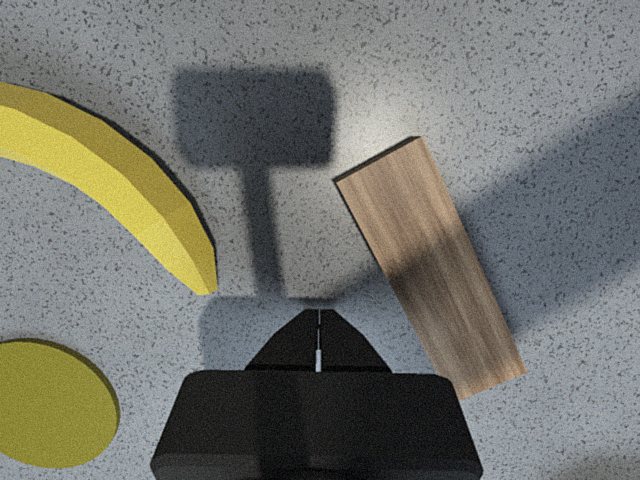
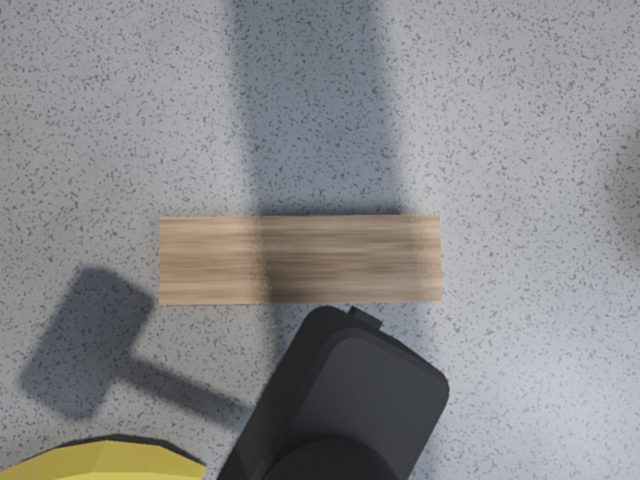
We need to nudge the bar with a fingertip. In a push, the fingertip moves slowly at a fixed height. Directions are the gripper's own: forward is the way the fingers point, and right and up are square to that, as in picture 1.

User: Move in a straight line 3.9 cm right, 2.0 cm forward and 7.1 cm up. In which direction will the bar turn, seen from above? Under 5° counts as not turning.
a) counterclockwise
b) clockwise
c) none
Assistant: b
